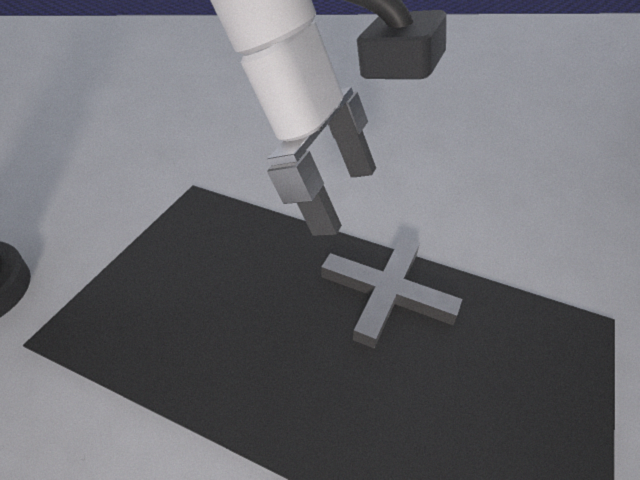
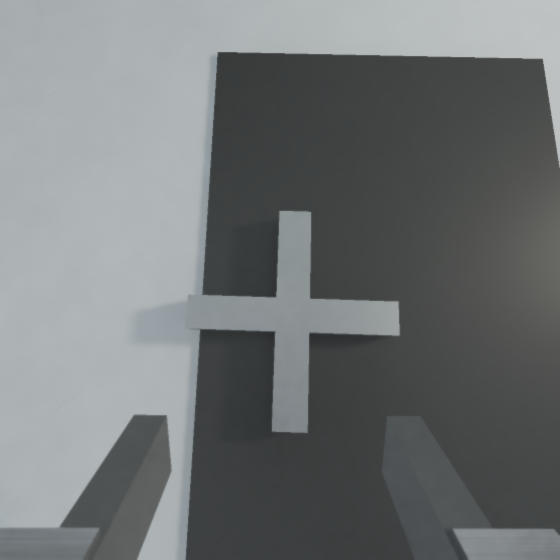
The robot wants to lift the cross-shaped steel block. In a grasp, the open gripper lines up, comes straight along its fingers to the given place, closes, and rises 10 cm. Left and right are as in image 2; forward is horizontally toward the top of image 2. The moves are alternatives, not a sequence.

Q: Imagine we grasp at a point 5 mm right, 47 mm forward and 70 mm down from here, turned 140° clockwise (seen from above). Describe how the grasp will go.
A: It slips out of the fingers as they lift.

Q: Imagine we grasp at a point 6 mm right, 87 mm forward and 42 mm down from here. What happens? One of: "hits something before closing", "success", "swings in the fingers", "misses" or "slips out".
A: misses

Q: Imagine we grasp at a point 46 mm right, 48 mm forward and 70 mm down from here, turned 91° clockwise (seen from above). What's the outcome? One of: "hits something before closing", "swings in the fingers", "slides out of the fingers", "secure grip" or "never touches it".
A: secure grip

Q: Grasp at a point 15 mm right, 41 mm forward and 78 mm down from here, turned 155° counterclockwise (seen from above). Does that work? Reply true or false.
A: false
